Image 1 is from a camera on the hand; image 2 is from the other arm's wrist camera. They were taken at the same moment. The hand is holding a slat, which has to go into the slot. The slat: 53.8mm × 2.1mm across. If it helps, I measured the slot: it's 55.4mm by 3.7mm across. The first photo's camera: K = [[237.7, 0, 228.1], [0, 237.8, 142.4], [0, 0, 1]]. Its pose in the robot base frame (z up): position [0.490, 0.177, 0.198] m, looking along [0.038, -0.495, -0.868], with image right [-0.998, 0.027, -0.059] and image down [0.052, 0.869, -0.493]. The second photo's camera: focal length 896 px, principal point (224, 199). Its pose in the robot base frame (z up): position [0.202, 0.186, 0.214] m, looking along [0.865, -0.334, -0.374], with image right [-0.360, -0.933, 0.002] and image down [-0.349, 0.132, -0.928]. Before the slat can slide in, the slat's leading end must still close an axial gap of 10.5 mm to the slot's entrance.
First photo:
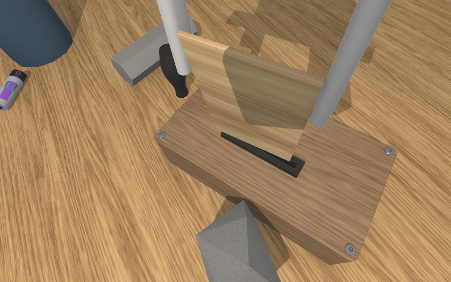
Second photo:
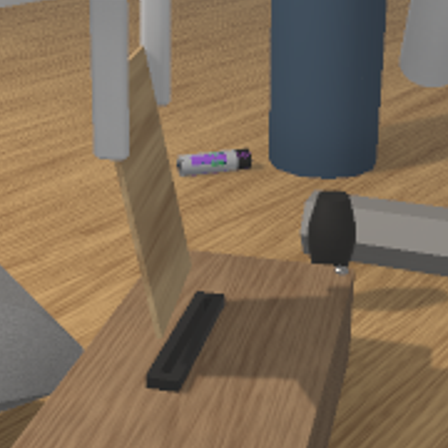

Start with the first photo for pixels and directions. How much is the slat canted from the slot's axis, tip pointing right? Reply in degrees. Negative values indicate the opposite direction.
+2.4
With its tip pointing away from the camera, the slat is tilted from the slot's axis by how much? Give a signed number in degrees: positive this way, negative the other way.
+10.2
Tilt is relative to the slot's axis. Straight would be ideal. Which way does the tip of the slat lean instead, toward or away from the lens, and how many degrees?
Away from the lens, 10.2°
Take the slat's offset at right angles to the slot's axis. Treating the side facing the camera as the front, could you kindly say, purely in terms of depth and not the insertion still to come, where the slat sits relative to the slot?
In front of it
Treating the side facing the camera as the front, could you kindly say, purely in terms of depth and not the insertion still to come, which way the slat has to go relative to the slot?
Toward the back
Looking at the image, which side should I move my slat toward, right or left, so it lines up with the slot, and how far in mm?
Right, 5.9 mm
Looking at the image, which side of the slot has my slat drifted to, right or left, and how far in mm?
Left, 5.9 mm
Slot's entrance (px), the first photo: (260, 147)
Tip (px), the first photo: (252, 143)
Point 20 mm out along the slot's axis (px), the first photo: (262, 132)
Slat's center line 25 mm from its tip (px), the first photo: (251, 129)
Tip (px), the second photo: (175, 300)
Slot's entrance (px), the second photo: (188, 332)
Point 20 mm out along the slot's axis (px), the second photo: (187, 283)
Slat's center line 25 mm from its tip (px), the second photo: (161, 238)
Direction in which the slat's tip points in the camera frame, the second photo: [0.18, 0.91, 0.36]
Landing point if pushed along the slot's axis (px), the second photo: (176, 325)
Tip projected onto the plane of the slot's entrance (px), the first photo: (252, 150)
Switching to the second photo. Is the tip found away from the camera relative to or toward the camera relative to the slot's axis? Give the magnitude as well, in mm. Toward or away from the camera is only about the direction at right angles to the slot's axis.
Away, 5.3 mm
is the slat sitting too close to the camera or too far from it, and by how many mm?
too far from the camera, 5.3 mm
